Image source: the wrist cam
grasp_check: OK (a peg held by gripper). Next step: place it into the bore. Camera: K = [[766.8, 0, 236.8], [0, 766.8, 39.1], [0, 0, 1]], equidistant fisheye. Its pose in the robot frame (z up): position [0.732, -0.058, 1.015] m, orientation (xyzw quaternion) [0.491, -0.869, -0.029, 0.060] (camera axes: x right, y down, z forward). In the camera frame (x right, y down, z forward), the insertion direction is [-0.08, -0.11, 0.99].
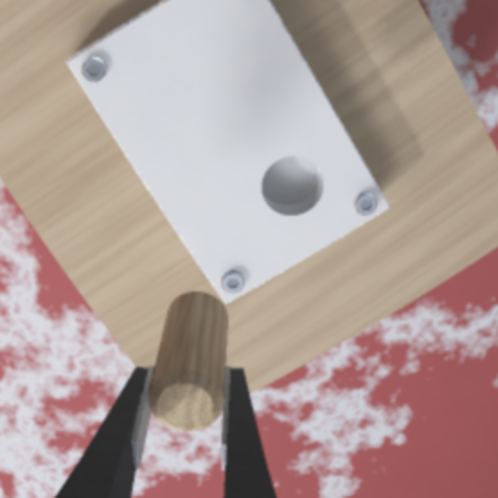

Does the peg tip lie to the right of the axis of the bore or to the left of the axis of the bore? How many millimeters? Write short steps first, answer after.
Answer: Leading end at (197, 315), bore at (292, 186)
Gap along the axis ≈ 41.6 mm
Pushed straight in, it lands at (193, 246)
Its miss has a component of 111.0 px left
Scale that way ≈ 3.73 px/mm
Offset = 111.0 / 3.73 = 29.8 mm
Final answer: 29.8 mm left
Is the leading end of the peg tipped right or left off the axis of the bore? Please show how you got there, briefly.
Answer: Leading end at (197, 315)
30 mm back along its center line: (188, 384)
If it were straight, that would be at (202, 386)
The difference has a component of 13.3 px left
At about 5.39 px/mm, that's 13.3 / 5.39 = 2.5 mm
Its back end leans asin(2.5 / 30) = 5° that way, so its leading end points right
Final answer: right
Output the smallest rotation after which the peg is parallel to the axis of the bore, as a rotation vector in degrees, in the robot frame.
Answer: [4, -3, 0]
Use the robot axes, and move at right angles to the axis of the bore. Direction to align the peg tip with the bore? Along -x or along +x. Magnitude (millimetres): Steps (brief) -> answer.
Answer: Move right ≈ 29.8 mm, along [-0.30, -0.95, 0.00]
Move to the far side ≈ -9.9 mm, along [-0.95, 0.30, 0.00]
x: 29.8 × -0.3 + -9.9 × -0.95 = 0.5 mm
Final answer: 0.5 mm +x
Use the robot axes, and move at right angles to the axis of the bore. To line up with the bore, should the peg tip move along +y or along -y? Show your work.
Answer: Move right ≈ 29.8 mm, along [-0.30, -0.95, 0.00]
Move to the far side ≈ -9.9 mm, along [-0.95, 0.30, 0.00]
y: 29.8 × -0.95 + -9.9 × 0.3 = -31.3 mm
Final answer: -y
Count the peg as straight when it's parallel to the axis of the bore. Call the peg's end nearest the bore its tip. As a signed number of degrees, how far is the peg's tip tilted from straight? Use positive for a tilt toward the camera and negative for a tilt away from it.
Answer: -2°
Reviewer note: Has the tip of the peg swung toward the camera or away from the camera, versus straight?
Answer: The tip has swung 2° away from the camera.
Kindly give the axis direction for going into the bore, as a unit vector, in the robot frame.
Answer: [0.00, 0.00, -1.00]
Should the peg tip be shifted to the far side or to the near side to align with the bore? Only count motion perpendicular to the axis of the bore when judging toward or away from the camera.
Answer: near side
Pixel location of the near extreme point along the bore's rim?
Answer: (286, 156)
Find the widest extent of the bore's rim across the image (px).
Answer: 63
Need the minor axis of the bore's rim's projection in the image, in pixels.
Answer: 59
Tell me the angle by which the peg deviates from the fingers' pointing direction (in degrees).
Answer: 0
